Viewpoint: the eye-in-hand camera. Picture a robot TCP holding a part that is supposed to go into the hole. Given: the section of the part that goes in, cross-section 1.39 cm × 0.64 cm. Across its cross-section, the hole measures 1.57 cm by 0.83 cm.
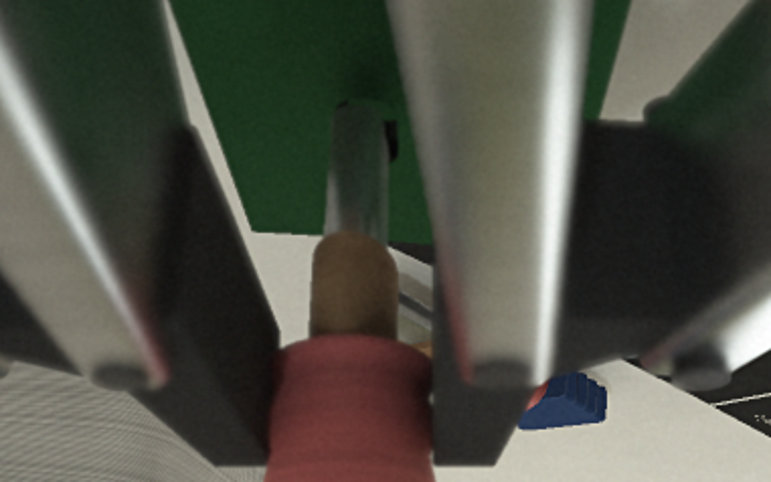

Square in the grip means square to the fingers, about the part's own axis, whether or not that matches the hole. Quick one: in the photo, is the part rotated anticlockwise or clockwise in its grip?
It's rotated anticlockwise in its grip.
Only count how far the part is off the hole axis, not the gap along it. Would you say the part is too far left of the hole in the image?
Yes
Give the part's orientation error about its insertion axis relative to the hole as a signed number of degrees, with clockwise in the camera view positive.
-3°
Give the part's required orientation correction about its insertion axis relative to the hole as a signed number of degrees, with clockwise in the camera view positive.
3°
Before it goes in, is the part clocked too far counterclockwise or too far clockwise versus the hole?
counterclockwise
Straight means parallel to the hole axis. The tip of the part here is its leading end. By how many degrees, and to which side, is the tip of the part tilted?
6° to the left
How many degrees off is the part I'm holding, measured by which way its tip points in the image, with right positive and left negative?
-6°
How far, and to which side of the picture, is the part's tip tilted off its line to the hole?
6° to the left
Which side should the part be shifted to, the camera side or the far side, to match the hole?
The far side, 4.3 mm.
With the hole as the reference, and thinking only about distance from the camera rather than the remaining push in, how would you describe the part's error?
Closer to the camera than the target
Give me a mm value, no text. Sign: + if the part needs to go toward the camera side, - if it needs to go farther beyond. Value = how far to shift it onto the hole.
-4.3
